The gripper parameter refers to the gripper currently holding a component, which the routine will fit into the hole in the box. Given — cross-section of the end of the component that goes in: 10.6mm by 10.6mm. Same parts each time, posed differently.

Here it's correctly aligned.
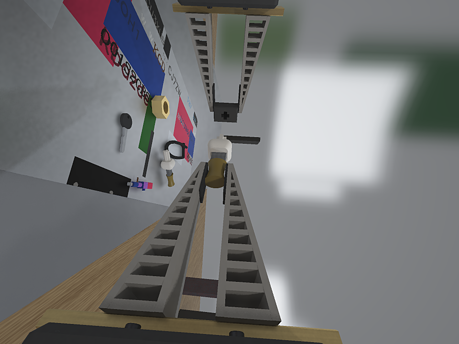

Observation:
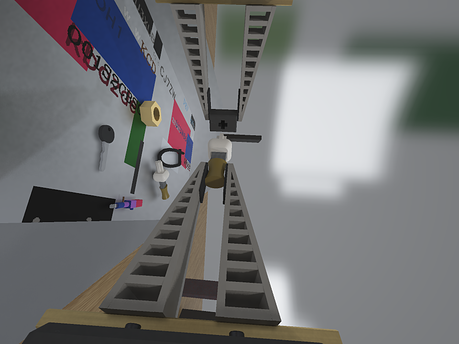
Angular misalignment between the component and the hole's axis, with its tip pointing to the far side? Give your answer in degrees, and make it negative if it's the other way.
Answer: 0.0
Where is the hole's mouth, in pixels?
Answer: [222, 124]
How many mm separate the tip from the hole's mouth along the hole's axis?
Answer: Hard to tell at this size: probably 24 to 48 mm. A closer look would settle it.

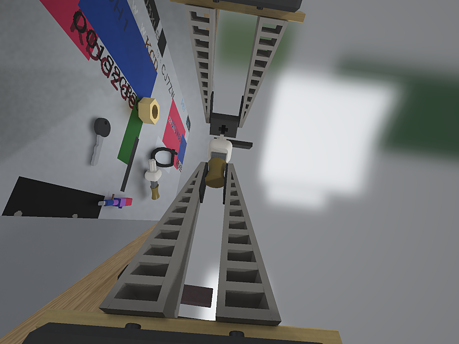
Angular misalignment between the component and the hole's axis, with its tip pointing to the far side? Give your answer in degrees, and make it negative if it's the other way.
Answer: 0.0
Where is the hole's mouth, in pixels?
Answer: [223, 129]
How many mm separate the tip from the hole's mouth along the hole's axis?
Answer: Hard to tell at this size: probably 21 to 44 mm. A closer look would settle it.

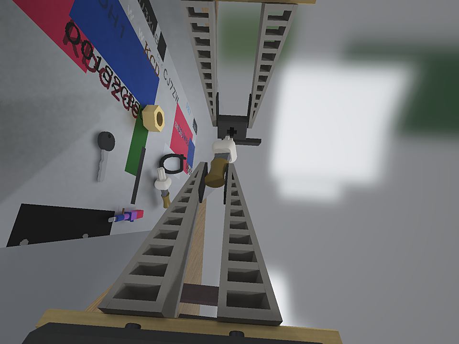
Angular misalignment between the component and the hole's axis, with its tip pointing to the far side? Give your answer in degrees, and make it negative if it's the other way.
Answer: 1.5
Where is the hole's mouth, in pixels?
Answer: [231, 131]
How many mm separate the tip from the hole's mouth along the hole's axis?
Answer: Hard to tell at this size: probably 6 to 28 mm. A closer look would settle it.

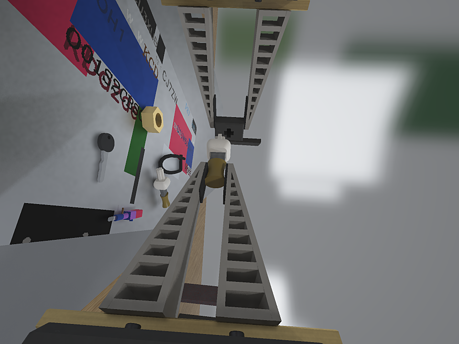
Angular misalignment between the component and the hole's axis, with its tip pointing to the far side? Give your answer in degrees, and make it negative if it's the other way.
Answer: 0.0
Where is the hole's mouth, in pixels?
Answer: [228, 133]
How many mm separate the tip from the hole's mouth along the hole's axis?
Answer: Hard to tell at this size: probably 9 to 31 mm. A closer look would settle it.

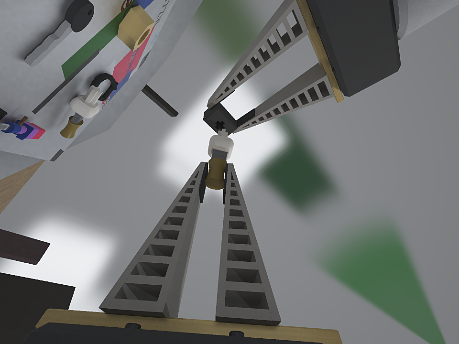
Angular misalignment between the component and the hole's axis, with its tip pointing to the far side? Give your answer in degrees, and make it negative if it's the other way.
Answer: -0.2
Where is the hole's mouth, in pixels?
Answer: [219, 125]
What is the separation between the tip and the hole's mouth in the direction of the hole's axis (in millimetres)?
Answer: 10.1 mm

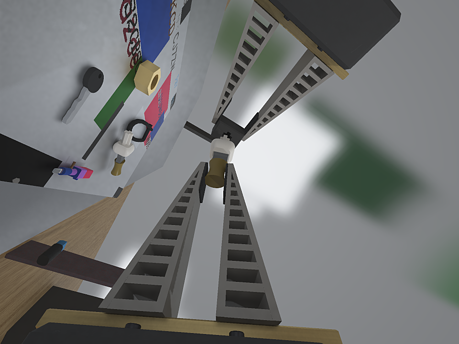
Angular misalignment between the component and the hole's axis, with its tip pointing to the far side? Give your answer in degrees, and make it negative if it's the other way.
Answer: 1.2
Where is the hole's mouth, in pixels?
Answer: [226, 136]
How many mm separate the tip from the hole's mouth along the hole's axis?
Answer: Hard to tell at this size: probably 6 to 28 mm. A closer look would settle it.

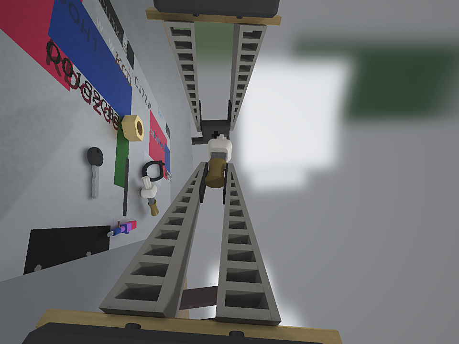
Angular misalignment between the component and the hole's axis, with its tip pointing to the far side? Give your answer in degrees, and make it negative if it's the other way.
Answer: 2.7
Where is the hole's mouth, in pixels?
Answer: [216, 135]
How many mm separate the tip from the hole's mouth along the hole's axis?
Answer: Hard to tell at this size: probably 20 to 43 mm. A closer look would settle it.
